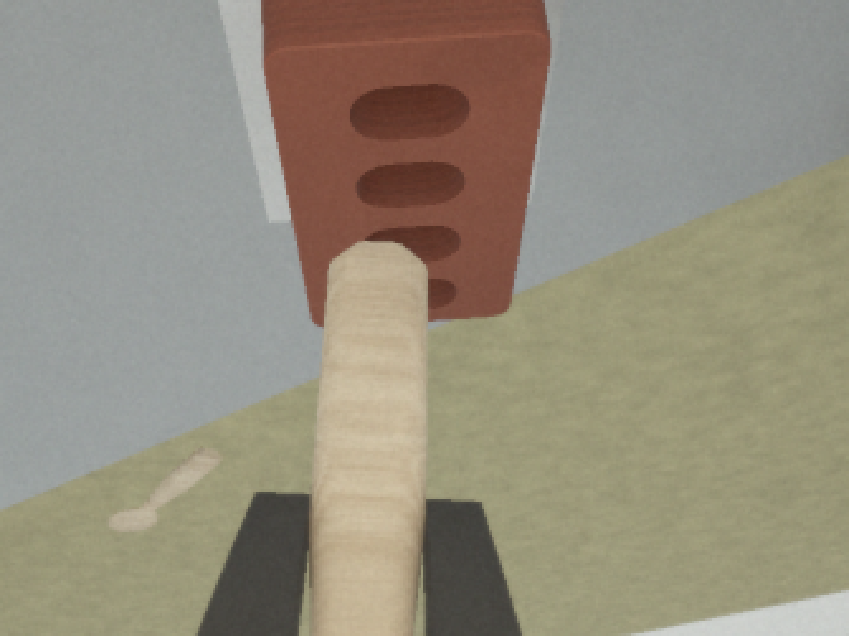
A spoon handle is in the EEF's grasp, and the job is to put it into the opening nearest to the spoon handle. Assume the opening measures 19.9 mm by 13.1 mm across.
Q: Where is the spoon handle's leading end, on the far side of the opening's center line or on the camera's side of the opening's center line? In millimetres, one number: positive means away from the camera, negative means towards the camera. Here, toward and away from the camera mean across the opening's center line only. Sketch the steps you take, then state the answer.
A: Leading end at (379,253), opening at (409,113)
Gap along the axis ≈ 26.4 mm
Pushed straight in, it lands at (368,117)
Its miss has a component of 0.1 px away from the camera
Scale that way ≈ 4.08 px/mm
Offset = 0.1 / 4.08 = 0.0 mm
Final answer: 0.0
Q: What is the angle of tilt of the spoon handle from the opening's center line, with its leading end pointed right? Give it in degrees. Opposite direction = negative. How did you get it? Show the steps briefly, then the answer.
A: Leading end at (379,253)
50 mm back along its center line: (366,538)
If it were straight, that would be at (403,566)
The difference has a component of 31.8 px left
At about 7.61 px/mm, that's 31.8 / 7.61 = 4.2 mm
Its back end leans asin(4.2 / 50) = 5° that way, so its leading end points right
Final answer: +5
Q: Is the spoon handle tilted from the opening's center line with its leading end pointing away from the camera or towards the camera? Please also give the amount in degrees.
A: away, 12°
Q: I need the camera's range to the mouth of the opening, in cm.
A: 18.0 cm
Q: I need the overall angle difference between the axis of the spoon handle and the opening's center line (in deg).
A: 13°
